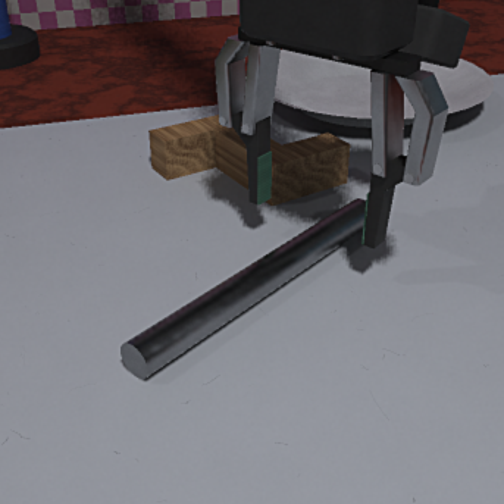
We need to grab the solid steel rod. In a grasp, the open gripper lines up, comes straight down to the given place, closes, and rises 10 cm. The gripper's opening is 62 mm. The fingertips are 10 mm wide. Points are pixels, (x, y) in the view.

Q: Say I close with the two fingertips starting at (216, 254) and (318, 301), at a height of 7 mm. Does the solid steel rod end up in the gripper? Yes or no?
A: Yes
